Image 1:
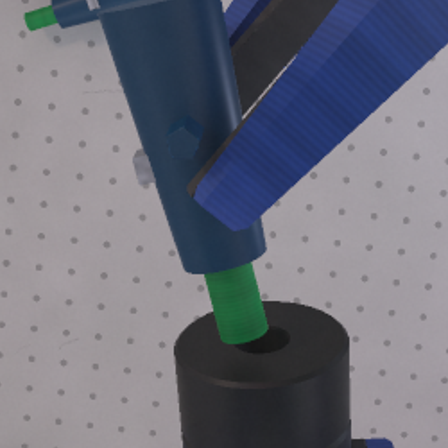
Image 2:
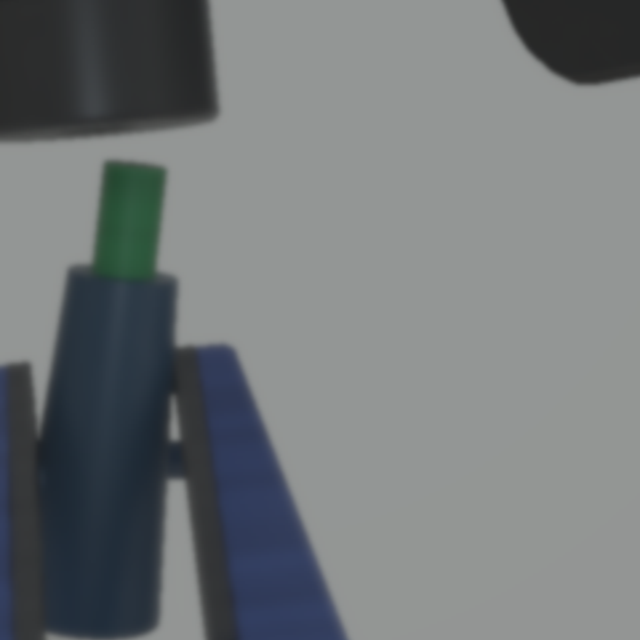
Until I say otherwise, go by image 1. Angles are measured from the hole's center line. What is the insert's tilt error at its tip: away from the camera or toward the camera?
The tip is off by 8° toward the camera.

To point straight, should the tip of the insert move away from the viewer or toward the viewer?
away

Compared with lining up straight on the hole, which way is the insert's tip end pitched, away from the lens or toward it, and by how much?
Toward the lens, 8°

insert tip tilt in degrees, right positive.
10

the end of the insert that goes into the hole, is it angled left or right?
right

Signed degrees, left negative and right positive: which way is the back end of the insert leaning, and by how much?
-10°

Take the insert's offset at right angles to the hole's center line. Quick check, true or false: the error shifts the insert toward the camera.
True

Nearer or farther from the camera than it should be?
nearer

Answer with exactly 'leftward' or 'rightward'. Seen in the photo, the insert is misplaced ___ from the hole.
leftward

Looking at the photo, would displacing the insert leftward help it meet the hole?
No

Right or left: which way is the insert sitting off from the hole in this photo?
left
